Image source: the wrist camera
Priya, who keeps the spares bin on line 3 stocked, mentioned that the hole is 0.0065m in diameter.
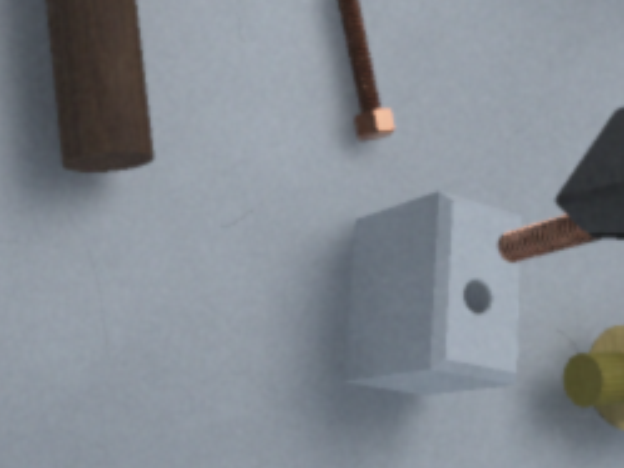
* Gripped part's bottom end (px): (508, 247)
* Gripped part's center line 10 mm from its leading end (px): (552, 235)
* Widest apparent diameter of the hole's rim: 34 px
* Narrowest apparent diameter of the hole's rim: 25 px
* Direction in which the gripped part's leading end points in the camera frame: [-0.56, 0.19, 0.80]
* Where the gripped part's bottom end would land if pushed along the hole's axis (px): (389, 278)

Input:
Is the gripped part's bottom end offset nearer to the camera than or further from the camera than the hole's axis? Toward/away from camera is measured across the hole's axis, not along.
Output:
Nearer

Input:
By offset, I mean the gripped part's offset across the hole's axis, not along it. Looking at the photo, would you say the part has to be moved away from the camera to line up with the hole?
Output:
Yes

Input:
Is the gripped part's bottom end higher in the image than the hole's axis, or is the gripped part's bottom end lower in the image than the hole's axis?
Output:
Higher
